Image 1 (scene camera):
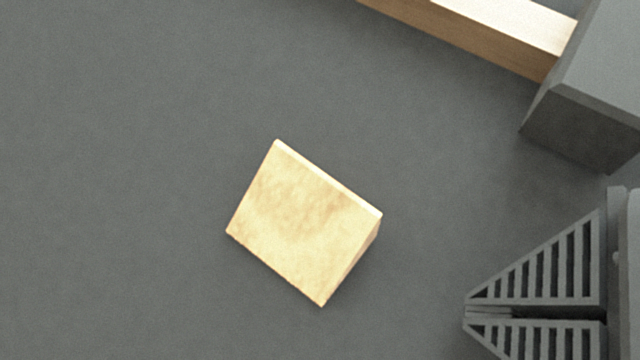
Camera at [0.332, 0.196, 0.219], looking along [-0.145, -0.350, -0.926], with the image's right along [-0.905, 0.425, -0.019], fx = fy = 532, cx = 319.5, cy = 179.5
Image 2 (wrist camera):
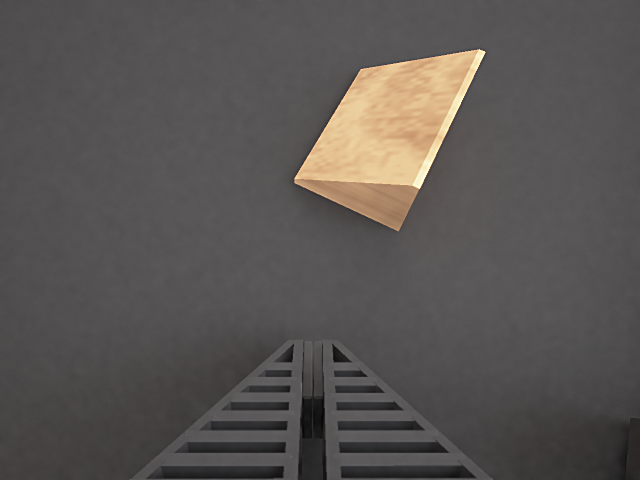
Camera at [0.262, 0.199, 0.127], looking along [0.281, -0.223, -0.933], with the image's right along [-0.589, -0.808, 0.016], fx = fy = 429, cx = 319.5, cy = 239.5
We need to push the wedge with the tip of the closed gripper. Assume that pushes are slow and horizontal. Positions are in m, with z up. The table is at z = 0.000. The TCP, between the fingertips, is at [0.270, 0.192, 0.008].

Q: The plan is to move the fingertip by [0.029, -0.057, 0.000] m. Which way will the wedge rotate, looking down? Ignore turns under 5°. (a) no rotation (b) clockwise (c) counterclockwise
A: c

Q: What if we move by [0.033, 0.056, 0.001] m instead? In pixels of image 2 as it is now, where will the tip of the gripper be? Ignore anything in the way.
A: [62, 385]
